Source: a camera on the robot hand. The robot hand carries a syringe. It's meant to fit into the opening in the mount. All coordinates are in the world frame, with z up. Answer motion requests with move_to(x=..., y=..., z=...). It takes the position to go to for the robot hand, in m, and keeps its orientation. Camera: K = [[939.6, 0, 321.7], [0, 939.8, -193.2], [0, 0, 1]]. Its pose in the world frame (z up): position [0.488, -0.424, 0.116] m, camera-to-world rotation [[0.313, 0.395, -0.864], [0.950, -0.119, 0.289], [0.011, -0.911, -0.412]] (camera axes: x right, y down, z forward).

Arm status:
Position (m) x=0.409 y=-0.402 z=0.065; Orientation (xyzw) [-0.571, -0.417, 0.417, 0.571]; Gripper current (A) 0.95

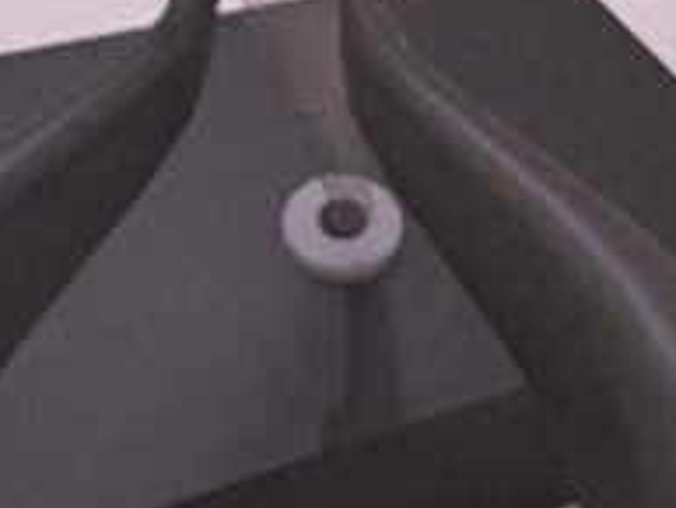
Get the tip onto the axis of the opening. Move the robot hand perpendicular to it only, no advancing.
move_to(x=0.405, y=-0.402, z=0.065)
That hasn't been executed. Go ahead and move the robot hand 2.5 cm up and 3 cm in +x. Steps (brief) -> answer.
Now at x=0.409 y=-0.402 z=0.065
Move by x=0.030 y=0.000 z=0.025
x: 0.409 + 0.030 = 0.439
y: -0.402 + 0.000 = -0.402
z: 0.065 + 0.025 = 0.090
So: move_to(x=0.439, y=-0.402, z=0.090)
